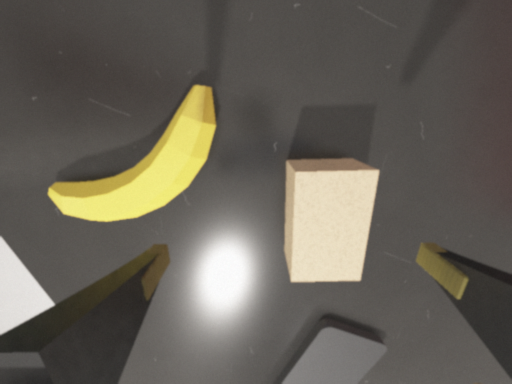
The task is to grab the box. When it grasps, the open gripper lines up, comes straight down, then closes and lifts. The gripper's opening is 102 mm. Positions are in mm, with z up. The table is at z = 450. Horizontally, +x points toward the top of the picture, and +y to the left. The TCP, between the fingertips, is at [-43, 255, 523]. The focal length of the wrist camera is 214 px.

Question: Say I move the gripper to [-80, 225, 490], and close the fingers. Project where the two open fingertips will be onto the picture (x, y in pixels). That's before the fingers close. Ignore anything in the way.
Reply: [246, 271] and [412, 270]

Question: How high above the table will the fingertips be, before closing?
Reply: 40 mm

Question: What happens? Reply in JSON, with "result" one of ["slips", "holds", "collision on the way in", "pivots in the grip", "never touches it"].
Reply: {"result": "never touches it"}
